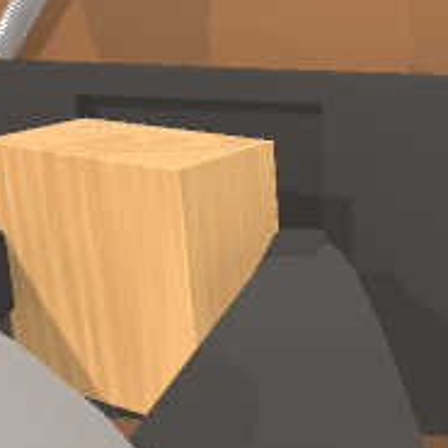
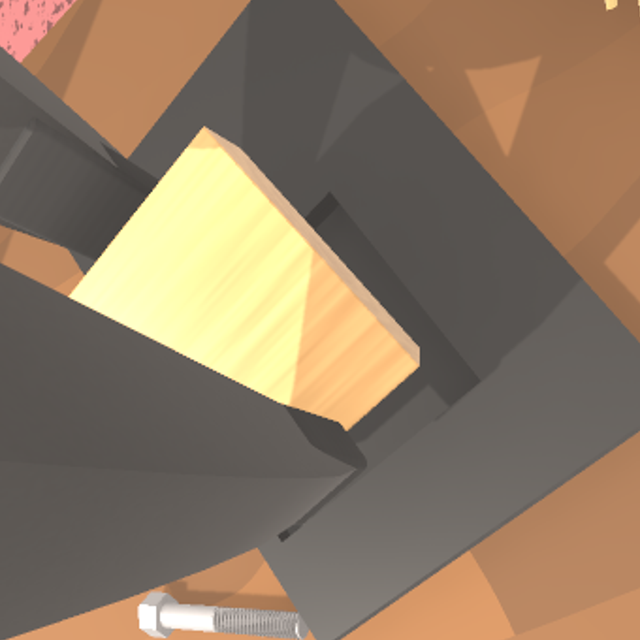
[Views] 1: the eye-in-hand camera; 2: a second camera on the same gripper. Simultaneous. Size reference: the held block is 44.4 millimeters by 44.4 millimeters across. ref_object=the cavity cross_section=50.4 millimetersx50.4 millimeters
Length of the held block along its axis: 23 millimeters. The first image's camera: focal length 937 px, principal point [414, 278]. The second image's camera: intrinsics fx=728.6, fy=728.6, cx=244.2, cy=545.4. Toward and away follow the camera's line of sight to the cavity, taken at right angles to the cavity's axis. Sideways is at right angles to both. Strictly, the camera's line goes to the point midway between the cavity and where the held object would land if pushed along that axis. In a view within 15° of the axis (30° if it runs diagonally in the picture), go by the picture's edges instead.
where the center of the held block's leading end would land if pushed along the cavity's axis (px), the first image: [216, 215]
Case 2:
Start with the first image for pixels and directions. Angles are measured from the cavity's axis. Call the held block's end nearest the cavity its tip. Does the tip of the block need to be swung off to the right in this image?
No.
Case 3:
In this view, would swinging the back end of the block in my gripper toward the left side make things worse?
Yes
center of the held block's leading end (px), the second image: [242, 344]
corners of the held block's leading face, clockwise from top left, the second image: [241, 148], [419, 347], [243, 508], [81, 341]
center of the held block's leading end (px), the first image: [185, 246]
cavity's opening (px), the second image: [305, 371]
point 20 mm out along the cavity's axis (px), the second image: [257, 352]
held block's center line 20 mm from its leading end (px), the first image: [104, 279]
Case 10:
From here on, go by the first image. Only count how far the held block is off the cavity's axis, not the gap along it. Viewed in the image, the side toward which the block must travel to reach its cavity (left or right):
Left
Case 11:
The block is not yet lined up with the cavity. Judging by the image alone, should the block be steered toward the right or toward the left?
Toward the left
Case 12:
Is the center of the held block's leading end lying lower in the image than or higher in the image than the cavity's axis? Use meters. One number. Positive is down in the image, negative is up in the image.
-0.0010
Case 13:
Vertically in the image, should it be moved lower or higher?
Lower
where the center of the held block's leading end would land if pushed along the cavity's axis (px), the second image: [294, 365]
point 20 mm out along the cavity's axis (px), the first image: [174, 249]
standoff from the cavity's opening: 0.0214 m
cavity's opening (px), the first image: [204, 220]
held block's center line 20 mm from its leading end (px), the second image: [214, 358]
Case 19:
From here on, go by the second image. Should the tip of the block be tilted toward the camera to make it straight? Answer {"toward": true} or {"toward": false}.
{"toward": true}
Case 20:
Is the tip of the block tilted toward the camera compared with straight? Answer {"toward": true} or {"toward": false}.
{"toward": false}
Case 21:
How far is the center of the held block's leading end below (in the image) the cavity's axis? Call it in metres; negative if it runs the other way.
-0.0003
